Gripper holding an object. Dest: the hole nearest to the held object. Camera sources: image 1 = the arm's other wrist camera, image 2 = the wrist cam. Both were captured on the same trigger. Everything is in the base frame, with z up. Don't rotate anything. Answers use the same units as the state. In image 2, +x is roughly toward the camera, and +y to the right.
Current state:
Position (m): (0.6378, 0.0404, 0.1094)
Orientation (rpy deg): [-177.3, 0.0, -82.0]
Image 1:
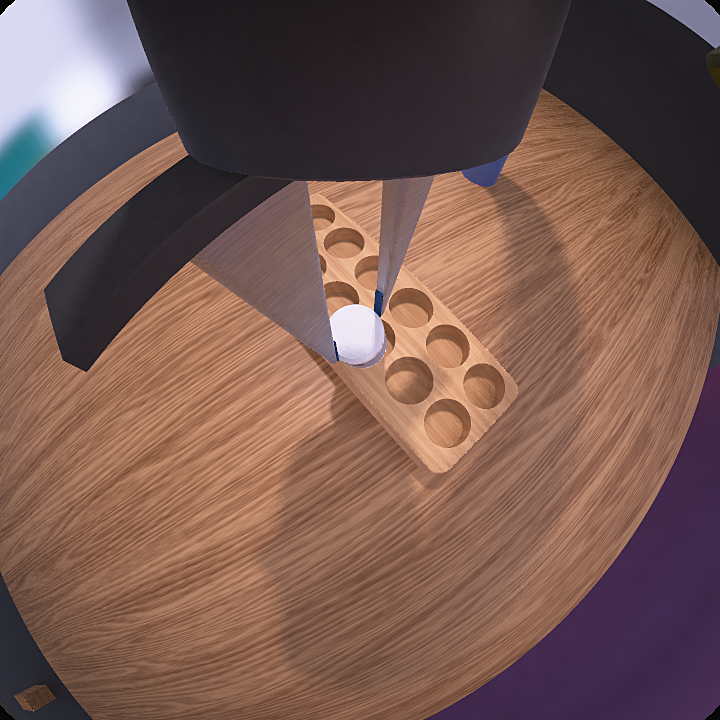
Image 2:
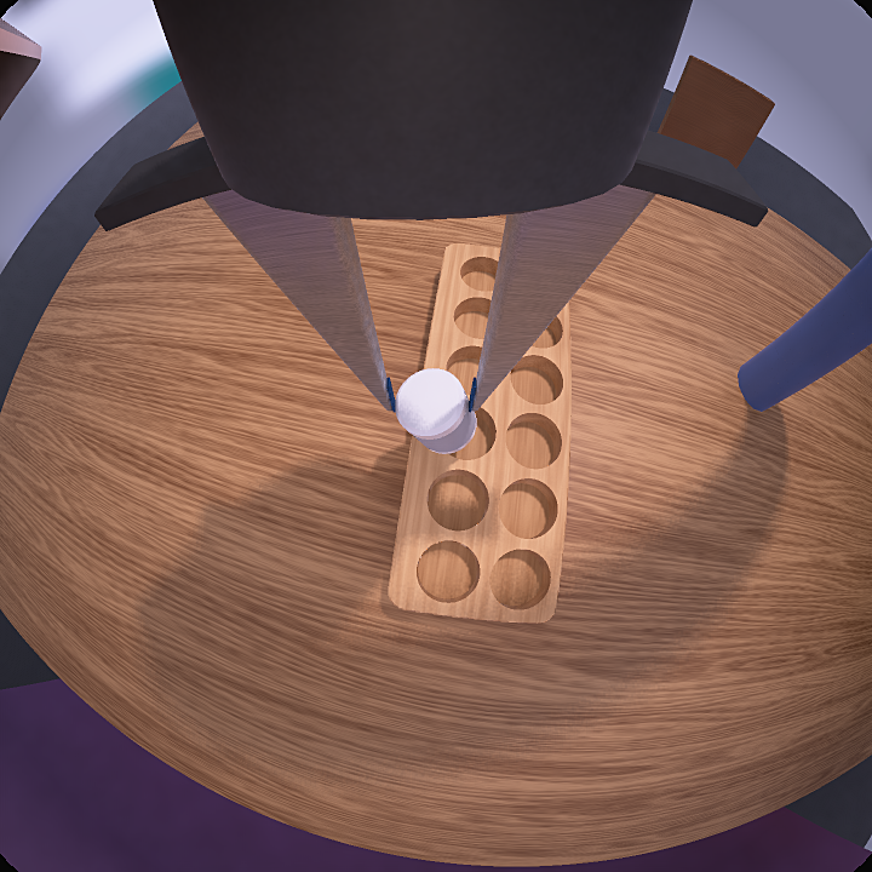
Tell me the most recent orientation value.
[-177.3, 0.0, -82.0]

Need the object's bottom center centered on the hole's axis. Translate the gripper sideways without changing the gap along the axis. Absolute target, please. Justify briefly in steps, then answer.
Now at (0.6378, 0.0404, 0.1094)
Move by (-0.0020, 0.0104, 0.0000)
x: 0.6378 - 0.0020 = 0.6358
y: 0.0404 + 0.0104 = 0.0508
z: 0.1094 + 0.0000 = 0.1094
So: (0.6358, 0.0508, 0.1094)

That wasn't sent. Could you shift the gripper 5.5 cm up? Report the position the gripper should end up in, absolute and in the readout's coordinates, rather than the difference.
(0.6378, 0.0404, 0.1644)
